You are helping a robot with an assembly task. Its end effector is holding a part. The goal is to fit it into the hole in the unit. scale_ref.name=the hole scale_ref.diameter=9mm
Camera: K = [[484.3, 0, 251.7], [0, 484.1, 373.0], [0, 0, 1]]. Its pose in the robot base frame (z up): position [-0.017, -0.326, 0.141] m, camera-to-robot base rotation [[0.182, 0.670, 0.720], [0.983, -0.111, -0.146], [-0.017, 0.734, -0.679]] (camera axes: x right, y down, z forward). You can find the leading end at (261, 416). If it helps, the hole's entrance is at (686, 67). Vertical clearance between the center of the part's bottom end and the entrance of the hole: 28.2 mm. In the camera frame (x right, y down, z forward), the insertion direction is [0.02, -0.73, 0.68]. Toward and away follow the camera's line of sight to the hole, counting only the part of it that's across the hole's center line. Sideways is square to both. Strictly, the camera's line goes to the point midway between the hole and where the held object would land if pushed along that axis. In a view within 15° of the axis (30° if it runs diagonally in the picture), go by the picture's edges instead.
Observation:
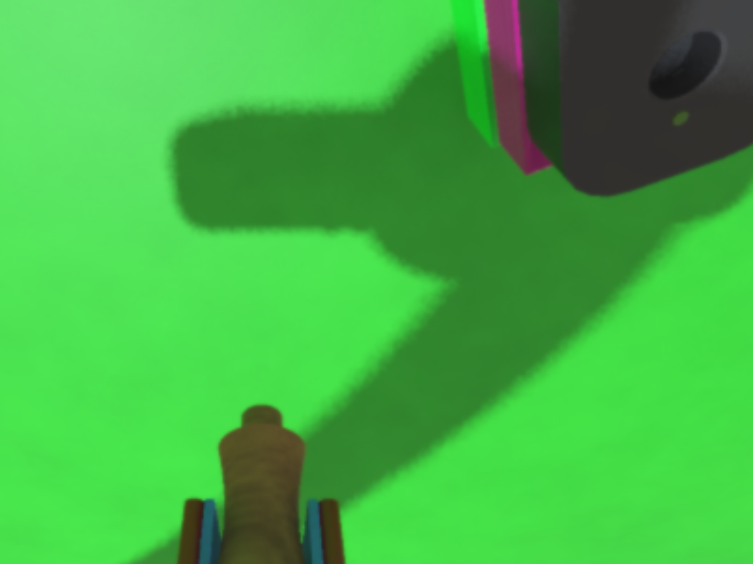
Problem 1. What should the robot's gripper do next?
Move the part 80.1 mm to the right and 6.0 mm toward the viewer. Then push it straight in.
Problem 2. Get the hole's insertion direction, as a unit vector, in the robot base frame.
[0.00, 0.00, -1.00]
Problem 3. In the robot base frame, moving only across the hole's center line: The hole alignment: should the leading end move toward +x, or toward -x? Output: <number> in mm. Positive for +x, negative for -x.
-37.8
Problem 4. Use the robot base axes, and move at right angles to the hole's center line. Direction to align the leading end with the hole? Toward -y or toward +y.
+y
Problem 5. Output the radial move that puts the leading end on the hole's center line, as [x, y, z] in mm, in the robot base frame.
[-37.8, 70.8, 0.0]
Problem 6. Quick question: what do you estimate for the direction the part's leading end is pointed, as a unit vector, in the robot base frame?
[0.00, 0.00, -1.00]
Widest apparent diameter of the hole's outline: 87 px
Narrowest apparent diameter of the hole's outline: 47 px
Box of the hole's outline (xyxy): [651, 32, 723, 100]
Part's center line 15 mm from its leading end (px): (261, 488)
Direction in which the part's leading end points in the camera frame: [0.02, -0.73, 0.68]
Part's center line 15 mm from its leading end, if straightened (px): (261, 488)
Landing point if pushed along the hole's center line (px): (262, 318)
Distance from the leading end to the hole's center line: 80.3 mm
